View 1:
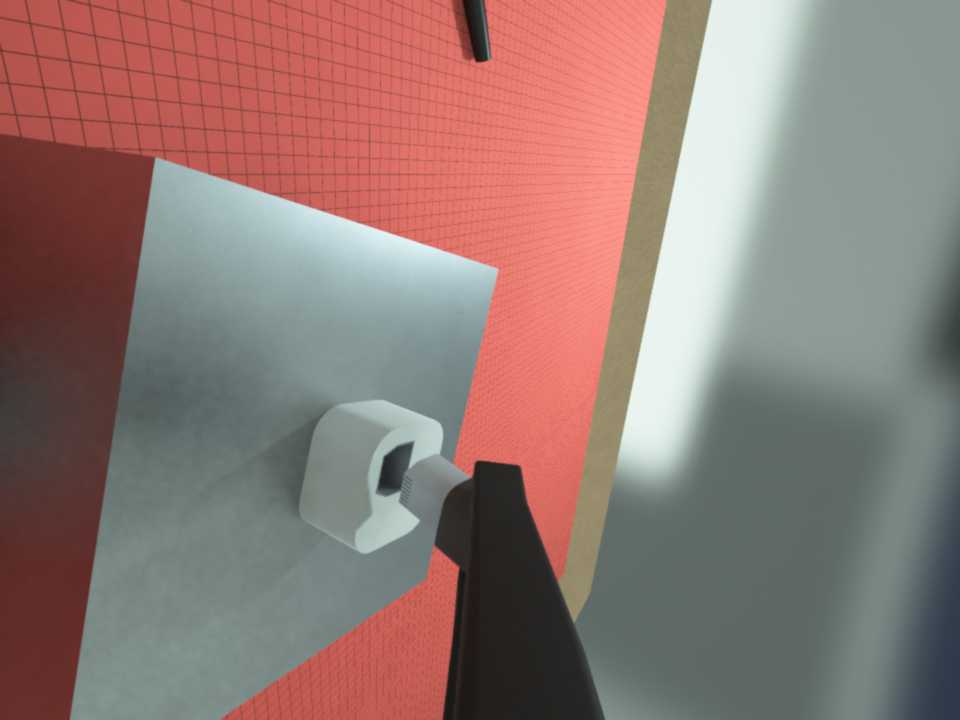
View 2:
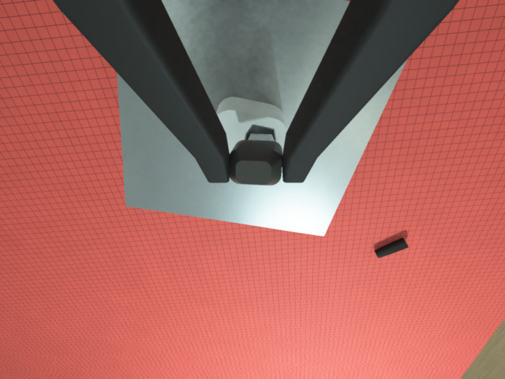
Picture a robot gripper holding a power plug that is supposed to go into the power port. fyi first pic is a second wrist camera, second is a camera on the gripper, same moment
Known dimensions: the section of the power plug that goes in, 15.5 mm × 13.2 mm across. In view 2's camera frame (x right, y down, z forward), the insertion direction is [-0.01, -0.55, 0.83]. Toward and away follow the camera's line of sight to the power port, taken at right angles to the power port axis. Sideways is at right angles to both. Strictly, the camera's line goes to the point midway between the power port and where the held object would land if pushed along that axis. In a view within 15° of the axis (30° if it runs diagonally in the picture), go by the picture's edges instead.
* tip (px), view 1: (417, 479)
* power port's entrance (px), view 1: (394, 470)
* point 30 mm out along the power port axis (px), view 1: (474, 506)
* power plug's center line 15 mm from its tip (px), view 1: (451, 506)
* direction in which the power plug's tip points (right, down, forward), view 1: [-0.74, -0.39, 0.54]
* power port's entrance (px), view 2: (260, 139)
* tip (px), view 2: (261, 146)
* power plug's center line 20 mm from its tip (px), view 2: (257, 158)
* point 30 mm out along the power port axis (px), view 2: (262, 166)
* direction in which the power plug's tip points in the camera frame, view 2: [0.10, -0.41, 0.91]
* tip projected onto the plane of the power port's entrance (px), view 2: (260, 139)
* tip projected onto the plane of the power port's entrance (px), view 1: (395, 469)
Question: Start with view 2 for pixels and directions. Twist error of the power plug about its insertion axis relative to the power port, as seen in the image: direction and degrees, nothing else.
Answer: counterclockwise 12°
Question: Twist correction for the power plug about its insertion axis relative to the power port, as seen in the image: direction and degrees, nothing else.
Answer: clockwise 12°
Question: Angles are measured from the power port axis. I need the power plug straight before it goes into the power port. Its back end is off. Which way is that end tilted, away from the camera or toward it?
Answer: Toward the camera.
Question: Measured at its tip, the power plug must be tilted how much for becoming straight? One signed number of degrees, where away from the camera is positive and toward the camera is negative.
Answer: -10°
